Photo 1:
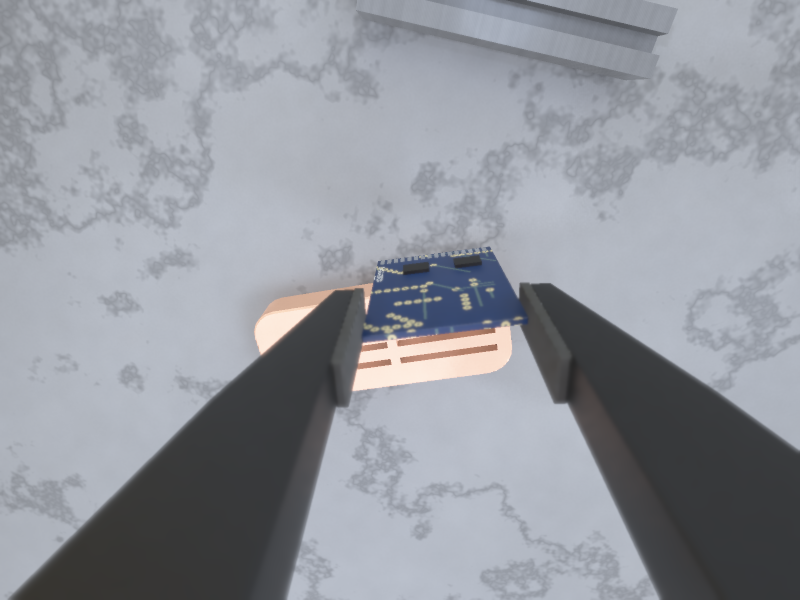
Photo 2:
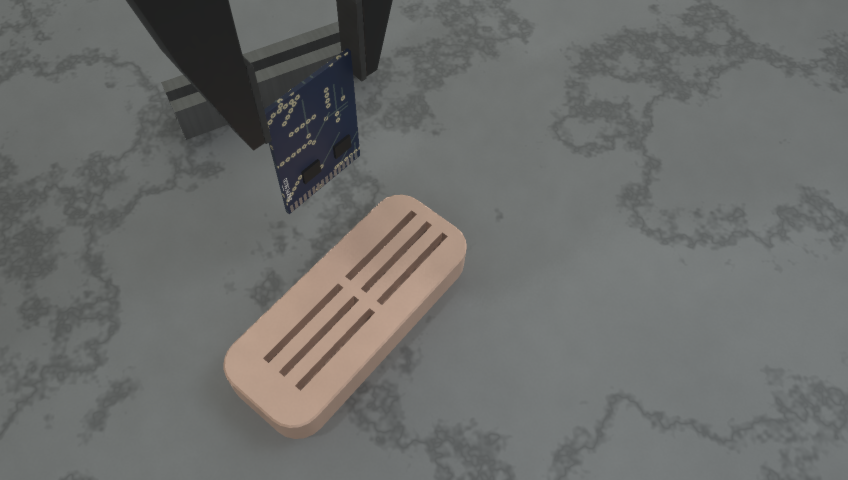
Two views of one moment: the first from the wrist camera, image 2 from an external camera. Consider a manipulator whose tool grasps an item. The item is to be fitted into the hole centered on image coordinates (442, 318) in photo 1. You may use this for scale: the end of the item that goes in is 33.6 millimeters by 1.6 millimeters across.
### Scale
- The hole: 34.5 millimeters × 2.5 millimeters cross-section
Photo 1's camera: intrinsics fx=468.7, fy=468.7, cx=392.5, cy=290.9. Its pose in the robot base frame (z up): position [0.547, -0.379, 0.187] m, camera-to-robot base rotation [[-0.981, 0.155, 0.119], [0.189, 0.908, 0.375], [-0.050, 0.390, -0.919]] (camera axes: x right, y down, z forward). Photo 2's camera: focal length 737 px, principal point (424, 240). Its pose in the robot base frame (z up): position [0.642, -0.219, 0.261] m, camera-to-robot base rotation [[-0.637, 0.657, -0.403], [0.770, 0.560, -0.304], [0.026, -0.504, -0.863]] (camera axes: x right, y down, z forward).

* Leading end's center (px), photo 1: (433, 256)
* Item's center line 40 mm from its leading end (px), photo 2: (311, 103)
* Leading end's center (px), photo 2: (324, 183)
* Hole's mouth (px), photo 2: (381, 244)
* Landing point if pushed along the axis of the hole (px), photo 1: (432, 245)
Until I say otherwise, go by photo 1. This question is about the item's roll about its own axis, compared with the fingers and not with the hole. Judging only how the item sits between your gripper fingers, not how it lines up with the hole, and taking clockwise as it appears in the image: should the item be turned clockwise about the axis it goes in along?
Yes
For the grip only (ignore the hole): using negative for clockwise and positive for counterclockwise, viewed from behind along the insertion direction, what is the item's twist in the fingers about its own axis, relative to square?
5°
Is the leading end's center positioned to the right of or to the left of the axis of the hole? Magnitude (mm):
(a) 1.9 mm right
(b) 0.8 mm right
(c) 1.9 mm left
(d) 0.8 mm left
d
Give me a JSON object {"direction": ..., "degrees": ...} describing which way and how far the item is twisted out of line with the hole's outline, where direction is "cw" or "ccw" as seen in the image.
{"direction": "cw", "degrees": 2}
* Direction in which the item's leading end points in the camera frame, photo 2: [-0.02, 0.52, 0.85]
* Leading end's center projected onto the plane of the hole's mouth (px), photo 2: (326, 200)
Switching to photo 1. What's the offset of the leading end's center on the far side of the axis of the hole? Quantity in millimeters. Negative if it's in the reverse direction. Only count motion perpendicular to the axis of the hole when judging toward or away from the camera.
-26.5
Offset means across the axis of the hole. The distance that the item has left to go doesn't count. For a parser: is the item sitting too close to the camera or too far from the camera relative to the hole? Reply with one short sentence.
It is too close to the camera.
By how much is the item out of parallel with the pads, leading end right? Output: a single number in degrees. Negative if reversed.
-1
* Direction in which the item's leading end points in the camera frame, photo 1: [0.04, -0.37, 0.93]
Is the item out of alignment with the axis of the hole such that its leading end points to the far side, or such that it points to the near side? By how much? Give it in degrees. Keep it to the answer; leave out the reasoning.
Far side, 1°
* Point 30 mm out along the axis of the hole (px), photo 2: (379, 195)
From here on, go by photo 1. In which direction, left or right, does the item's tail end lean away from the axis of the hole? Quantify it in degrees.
Right, 1°
